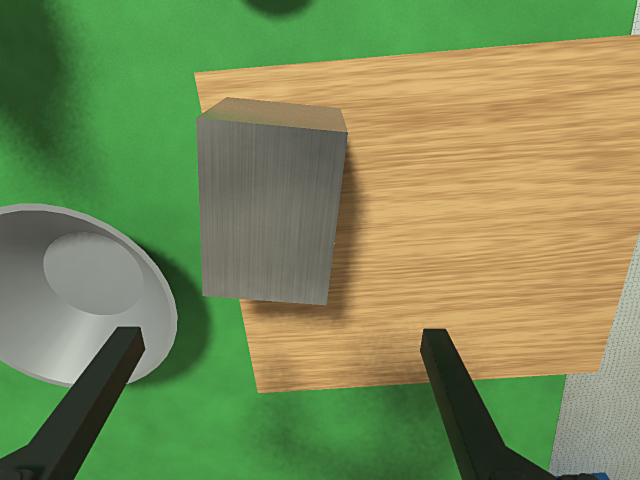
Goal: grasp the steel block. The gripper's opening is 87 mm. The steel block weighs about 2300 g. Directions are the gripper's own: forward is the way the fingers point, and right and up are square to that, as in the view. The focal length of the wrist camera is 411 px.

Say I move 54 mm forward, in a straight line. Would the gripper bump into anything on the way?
No.

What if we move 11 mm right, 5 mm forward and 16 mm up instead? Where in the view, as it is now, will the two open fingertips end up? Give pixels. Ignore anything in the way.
[175, 286] and [459, 288]

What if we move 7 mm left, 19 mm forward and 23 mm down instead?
[153, 353] and [383, 355]

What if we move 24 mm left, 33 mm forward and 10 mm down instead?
[117, 304] and [338, 305]

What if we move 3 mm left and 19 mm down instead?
[143, 384] and [404, 385]
